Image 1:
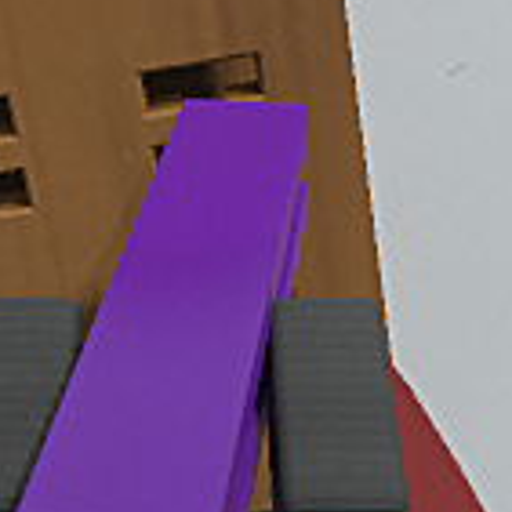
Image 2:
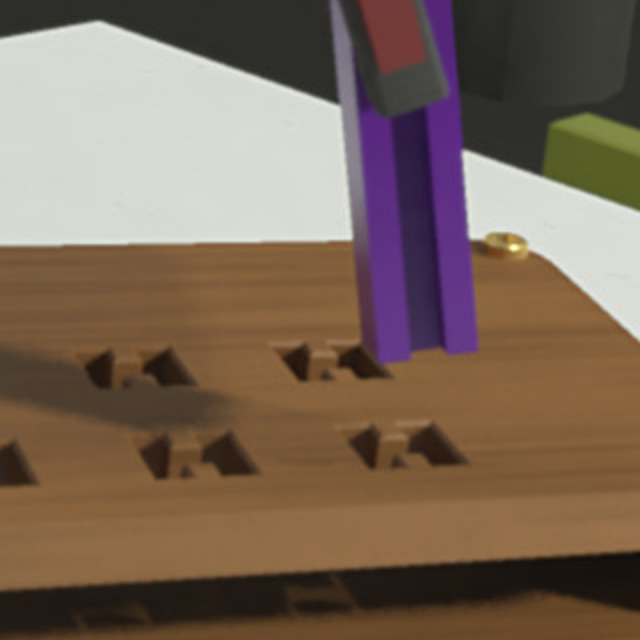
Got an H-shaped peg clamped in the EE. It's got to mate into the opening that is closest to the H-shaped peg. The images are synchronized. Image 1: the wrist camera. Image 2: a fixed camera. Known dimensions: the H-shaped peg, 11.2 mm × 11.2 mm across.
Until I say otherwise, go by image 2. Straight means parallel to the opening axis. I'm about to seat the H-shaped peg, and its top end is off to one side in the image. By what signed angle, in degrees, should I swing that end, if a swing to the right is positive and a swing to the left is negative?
12°

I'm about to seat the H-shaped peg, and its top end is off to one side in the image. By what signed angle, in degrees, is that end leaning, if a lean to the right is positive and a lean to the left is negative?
-12°

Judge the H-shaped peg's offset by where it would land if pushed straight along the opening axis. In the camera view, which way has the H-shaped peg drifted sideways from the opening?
To the right

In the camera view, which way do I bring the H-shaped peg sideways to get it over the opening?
To the left

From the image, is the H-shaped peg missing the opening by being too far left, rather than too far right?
No

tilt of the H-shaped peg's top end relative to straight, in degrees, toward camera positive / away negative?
-7°

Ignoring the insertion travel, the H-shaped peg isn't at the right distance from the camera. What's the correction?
Move it farther from the camera.

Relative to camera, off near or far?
Near
